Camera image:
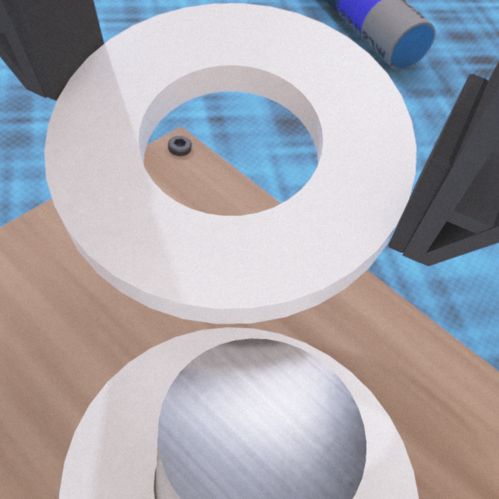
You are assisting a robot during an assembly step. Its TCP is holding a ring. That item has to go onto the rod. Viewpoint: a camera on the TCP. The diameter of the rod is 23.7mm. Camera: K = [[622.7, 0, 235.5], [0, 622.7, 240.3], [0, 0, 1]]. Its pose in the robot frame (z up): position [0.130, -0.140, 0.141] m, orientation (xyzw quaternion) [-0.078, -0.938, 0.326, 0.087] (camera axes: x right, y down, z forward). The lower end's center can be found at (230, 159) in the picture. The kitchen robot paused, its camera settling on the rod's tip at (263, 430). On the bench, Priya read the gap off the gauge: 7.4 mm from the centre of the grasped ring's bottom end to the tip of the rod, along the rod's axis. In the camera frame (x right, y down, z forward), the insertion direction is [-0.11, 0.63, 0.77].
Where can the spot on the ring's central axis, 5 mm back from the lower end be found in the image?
(230, 137)

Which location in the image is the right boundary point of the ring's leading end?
(405, 189)

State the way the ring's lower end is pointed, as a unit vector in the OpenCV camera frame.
[-0.01, 0.45, 0.89]

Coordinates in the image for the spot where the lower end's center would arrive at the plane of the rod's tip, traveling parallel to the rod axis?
(225, 195)

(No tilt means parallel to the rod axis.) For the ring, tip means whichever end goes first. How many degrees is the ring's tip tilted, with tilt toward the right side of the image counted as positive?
3.7°

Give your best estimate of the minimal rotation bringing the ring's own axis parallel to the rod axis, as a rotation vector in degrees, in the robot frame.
[11, -8, 0]

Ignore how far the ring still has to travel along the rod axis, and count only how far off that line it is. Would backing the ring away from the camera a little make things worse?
Yes

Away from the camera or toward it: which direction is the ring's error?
Away from the camera.

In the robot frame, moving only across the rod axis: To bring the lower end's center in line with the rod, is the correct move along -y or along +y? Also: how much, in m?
+y, 0.036 m

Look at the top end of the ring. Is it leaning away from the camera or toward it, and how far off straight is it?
Toward the camera, 13.0 degrees

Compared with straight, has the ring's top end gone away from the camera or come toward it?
Toward

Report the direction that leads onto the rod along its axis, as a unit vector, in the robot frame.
[0.00, 0.00, -1.00]

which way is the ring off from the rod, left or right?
left

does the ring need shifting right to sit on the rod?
yes
